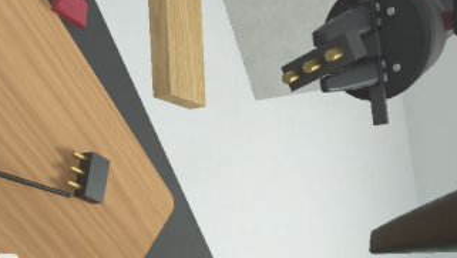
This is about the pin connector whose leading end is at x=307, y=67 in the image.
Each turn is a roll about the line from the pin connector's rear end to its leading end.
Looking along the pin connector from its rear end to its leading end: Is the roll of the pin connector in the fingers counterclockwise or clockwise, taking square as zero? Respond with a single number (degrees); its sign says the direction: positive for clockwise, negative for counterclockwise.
15
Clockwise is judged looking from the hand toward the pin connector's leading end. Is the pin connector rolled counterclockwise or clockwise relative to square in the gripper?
clockwise
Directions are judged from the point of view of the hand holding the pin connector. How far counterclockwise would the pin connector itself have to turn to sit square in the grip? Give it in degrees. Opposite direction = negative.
15
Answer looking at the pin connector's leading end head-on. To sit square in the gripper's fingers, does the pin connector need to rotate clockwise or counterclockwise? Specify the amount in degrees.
15° clockwise
